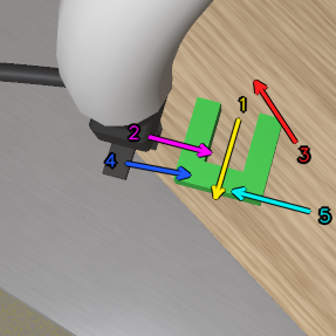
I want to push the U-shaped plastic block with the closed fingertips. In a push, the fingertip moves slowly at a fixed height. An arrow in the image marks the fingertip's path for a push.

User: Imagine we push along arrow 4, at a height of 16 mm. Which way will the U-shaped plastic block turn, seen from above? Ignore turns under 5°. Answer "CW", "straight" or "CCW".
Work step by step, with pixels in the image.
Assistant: The push goes from [127, 163] to [188, 174].
In the image, it goes mostly right.
The center of mass is at [227, 157].
The push's line passes below the center of mass.
Pushing right, below the center of mass, turns it counterclockwise.
Answer: CCW
